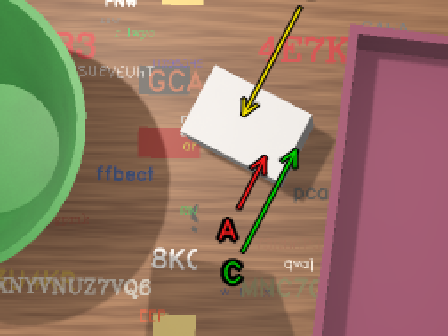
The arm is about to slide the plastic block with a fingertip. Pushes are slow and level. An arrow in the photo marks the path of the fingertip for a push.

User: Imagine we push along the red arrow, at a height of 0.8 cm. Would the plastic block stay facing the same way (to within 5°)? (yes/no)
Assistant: no
